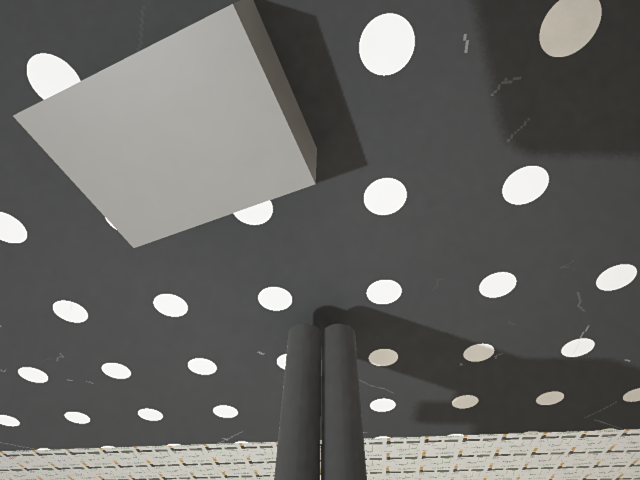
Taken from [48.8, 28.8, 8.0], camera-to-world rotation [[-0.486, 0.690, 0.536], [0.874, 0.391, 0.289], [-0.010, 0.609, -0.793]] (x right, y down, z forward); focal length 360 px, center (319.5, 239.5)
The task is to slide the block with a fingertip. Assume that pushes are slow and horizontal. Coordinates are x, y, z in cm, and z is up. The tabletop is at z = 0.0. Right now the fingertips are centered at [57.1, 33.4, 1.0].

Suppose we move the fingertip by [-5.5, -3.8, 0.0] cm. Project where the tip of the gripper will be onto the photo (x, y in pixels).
[289, 145]

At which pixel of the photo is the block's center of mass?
[186, 134]

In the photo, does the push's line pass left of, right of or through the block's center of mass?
Right of it

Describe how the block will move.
It slides, and turns counterclockwise by about 35° (seen from above).
